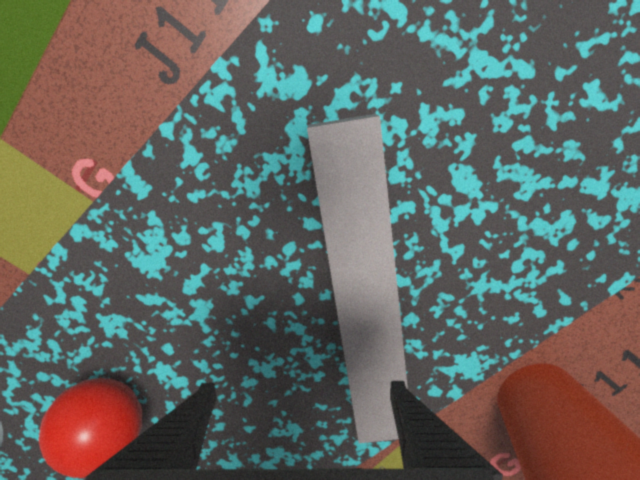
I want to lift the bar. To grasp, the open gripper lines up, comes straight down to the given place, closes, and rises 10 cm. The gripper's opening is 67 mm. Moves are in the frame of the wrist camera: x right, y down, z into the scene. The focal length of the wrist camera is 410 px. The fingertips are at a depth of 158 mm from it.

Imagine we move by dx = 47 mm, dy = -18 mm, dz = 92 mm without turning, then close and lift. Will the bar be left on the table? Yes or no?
Yes

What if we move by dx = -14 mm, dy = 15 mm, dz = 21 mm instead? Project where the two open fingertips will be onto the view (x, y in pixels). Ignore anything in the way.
[195, 407] and [348, 405]

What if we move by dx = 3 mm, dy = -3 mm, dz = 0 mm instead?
[223, 384] and [397, 382]

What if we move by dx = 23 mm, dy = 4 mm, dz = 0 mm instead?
[275, 399] and [449, 398]

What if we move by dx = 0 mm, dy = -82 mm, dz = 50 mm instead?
[240, 193] and [373, 191]

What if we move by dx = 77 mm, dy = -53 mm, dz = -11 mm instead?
[422, 254] and [610, 251]

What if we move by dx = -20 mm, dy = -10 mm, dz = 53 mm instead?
[203, 332] and [333, 331]

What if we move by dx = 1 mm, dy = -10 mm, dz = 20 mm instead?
[230, 351] and [384, 349]

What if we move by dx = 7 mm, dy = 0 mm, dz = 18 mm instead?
[242, 375] and [398, 373]
